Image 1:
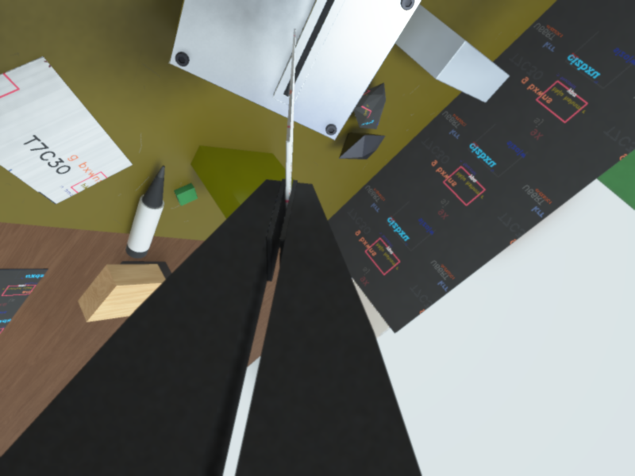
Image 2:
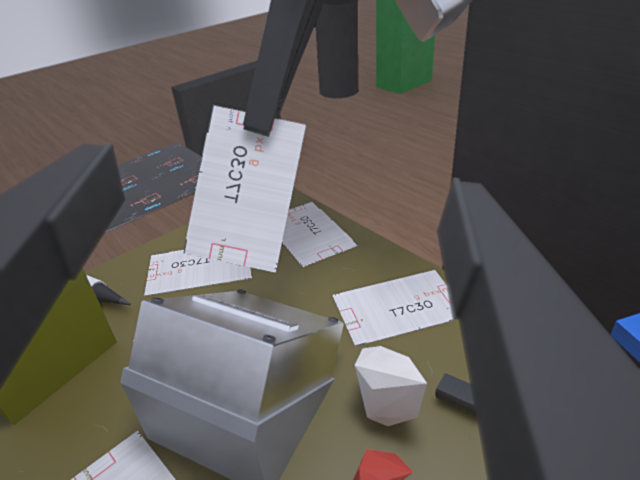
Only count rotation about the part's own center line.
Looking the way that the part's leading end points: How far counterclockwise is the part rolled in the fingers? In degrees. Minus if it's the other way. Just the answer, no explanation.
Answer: 0
